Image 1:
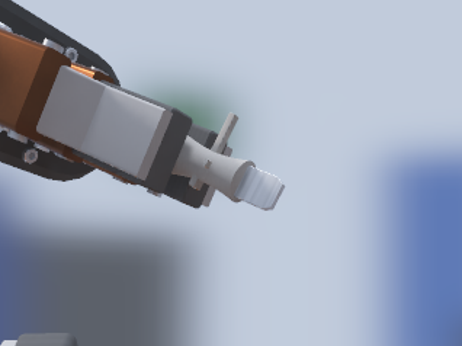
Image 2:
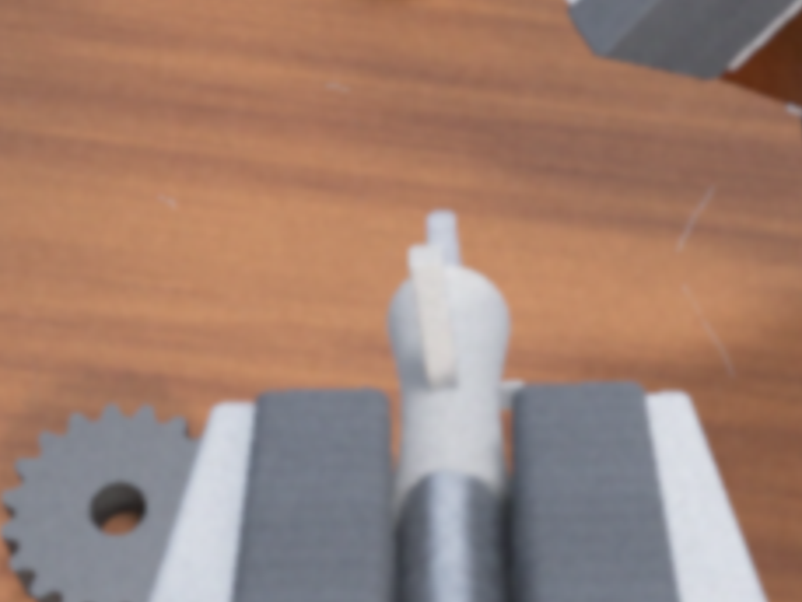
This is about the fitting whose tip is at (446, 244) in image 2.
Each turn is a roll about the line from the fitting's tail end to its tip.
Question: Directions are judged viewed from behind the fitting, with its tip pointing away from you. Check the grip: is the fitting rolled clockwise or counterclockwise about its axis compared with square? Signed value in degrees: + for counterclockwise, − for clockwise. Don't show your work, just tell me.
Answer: 6
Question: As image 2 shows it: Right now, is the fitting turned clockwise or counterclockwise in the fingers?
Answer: Counterclockwise
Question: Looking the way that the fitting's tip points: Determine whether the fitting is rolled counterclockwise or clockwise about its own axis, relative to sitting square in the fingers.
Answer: Counterclockwise
